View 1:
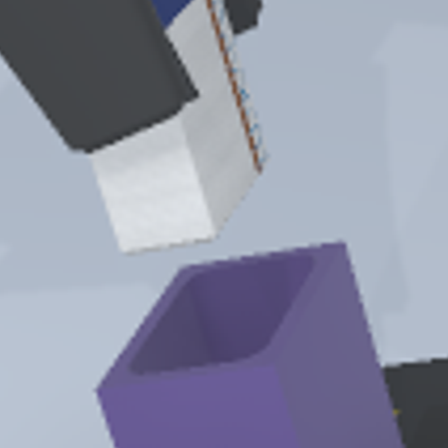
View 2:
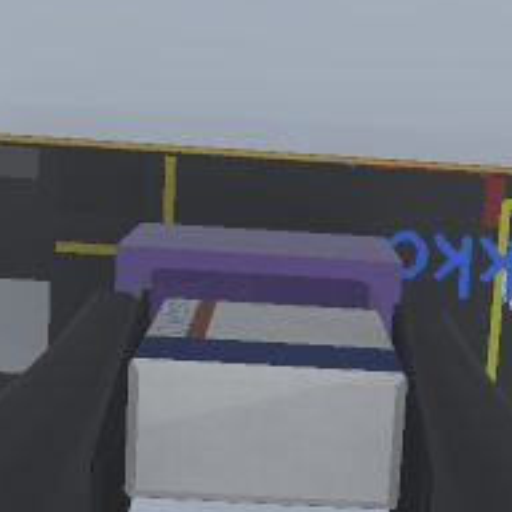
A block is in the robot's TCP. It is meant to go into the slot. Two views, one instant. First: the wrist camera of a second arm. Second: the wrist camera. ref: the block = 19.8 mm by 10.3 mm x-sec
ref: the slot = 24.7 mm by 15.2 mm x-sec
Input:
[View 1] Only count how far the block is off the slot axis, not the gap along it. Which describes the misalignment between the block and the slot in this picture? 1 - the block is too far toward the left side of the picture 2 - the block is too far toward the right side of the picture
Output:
2
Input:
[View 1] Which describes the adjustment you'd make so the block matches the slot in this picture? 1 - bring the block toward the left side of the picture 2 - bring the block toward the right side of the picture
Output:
1
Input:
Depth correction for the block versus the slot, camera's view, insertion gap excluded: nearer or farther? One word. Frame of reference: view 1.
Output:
farther
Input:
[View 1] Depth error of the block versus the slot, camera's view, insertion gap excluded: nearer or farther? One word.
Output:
nearer
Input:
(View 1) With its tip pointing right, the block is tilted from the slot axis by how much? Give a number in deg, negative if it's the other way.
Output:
0.0
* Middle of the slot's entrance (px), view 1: [224, 312]
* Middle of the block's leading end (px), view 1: [199, 210]
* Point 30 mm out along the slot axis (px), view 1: [139, 38]
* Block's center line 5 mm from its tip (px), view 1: [185, 164]
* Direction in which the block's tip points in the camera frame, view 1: [0.28, 0.88, 0.40]
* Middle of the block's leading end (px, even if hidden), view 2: [269, 357]
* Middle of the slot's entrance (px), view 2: [255, 347]
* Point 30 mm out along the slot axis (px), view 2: [248, 413]
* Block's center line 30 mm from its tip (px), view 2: [265, 434]
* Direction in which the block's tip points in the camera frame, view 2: [-0.05, -0.21, 0.98]
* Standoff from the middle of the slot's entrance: 11.8 mm
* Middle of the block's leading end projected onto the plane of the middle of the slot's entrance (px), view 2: [270, 336]
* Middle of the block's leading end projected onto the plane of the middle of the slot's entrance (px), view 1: [232, 316]
